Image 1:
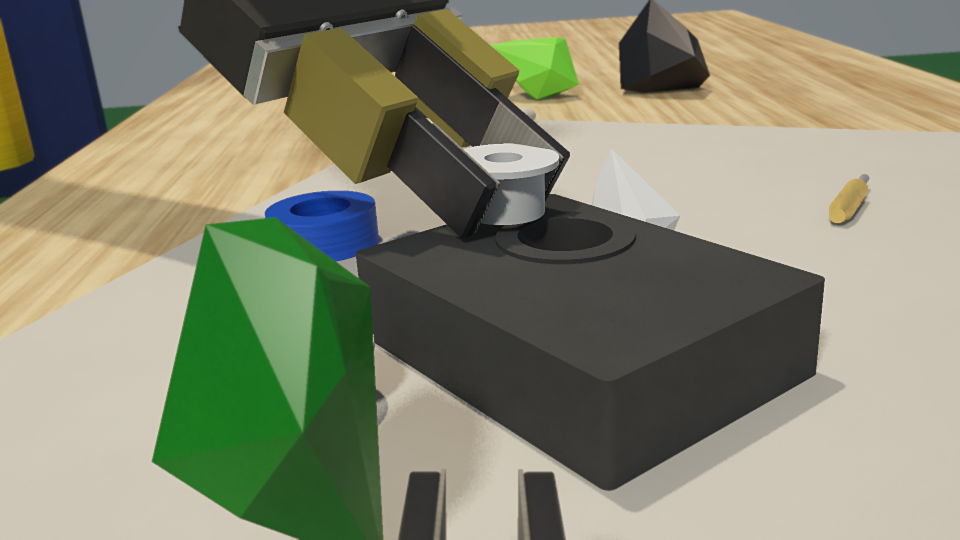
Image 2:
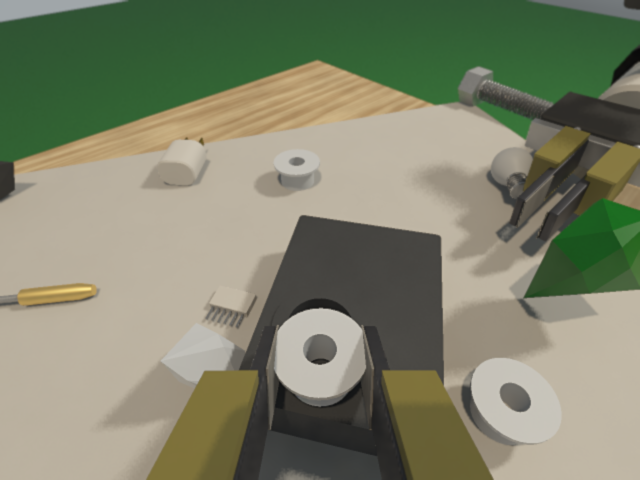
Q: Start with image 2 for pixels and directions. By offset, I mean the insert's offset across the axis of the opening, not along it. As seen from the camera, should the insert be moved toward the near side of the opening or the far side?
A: far
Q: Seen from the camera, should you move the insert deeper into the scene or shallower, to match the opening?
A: Deeper
